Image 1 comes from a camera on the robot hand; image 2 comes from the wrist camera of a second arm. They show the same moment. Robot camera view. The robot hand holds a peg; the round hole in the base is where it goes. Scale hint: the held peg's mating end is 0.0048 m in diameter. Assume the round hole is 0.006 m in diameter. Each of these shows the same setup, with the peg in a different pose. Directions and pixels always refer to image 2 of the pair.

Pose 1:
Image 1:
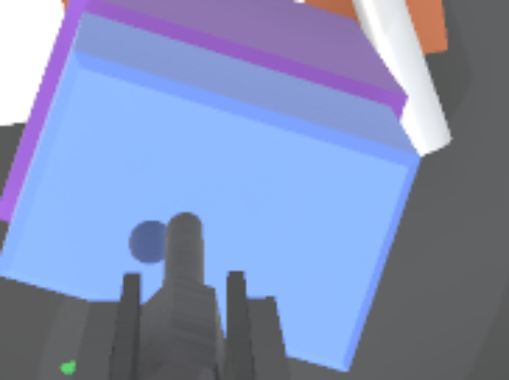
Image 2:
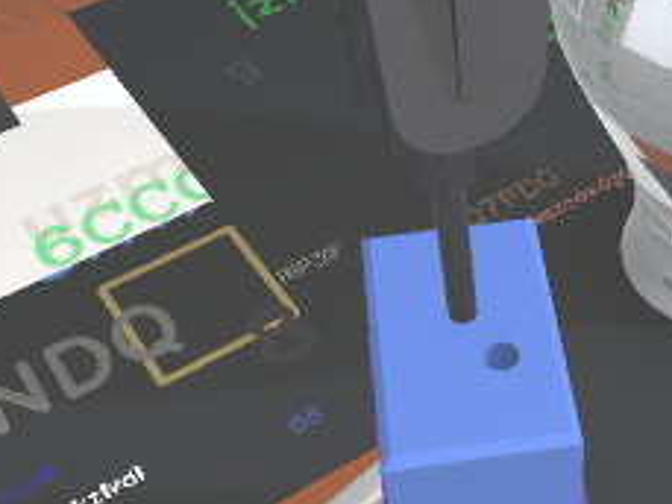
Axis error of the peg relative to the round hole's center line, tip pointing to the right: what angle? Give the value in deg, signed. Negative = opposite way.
0

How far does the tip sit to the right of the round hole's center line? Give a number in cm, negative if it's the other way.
-0.57

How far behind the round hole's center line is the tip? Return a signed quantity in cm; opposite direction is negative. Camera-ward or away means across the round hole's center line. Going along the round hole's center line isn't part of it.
0.24

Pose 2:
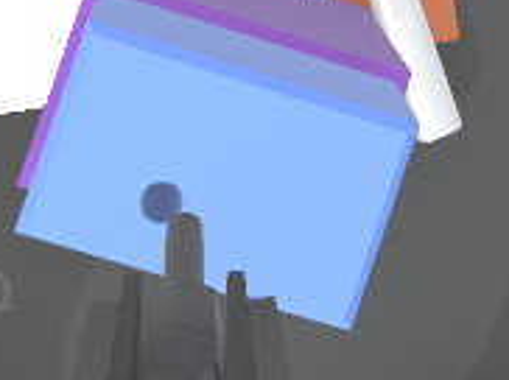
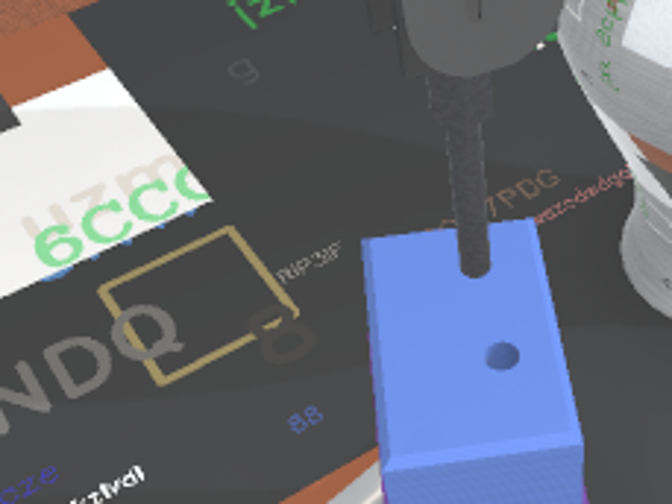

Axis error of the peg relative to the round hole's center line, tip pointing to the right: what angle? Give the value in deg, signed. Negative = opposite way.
0

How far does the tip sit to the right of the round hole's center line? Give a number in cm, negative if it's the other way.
-0.30

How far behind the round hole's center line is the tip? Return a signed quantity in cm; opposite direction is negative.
0.24

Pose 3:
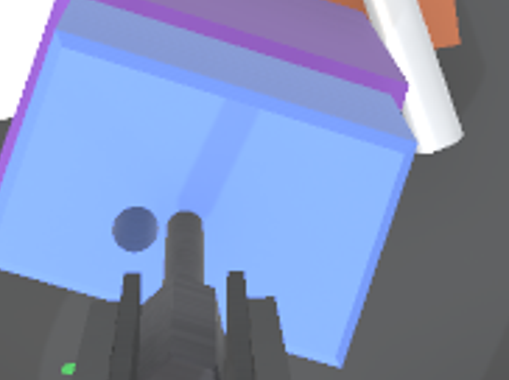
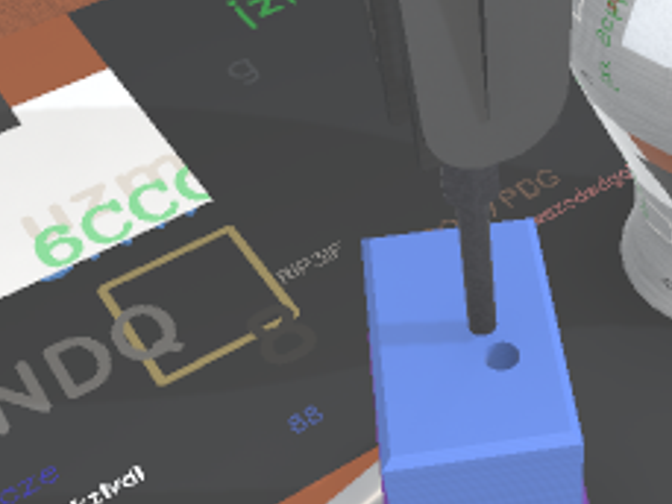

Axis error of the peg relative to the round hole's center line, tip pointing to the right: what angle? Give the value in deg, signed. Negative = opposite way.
0

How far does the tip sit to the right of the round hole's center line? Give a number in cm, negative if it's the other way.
-0.28

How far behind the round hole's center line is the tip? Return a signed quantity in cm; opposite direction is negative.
0.57

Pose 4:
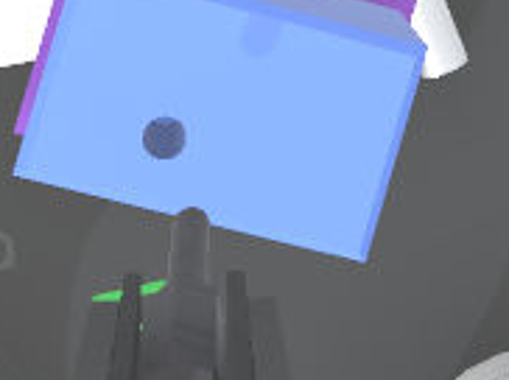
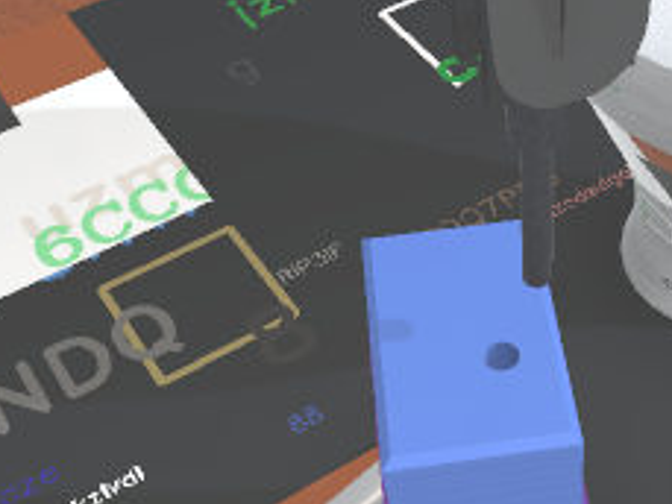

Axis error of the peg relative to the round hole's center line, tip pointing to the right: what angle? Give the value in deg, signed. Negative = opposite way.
-1

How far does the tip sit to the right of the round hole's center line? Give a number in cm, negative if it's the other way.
0.64

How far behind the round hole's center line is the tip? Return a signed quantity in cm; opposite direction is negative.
0.65

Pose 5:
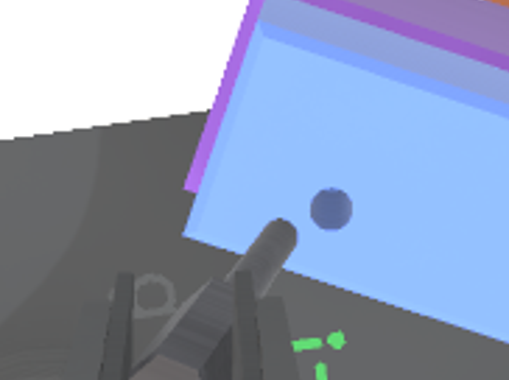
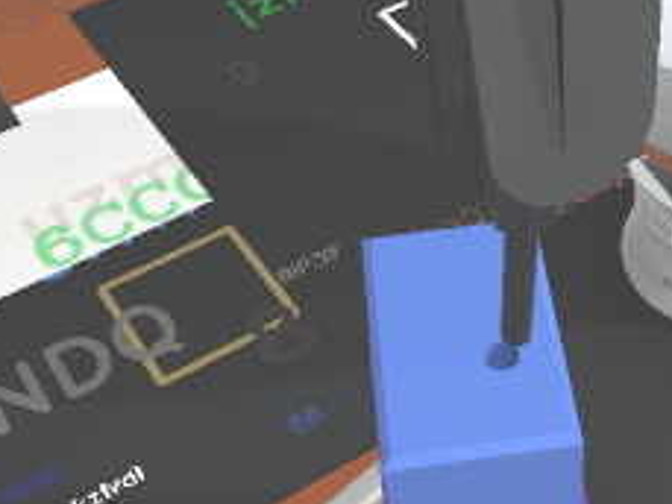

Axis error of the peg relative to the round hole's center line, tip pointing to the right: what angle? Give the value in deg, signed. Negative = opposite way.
-3

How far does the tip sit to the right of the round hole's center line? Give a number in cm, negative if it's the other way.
0.24

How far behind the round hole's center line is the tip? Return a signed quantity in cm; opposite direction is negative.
-0.61
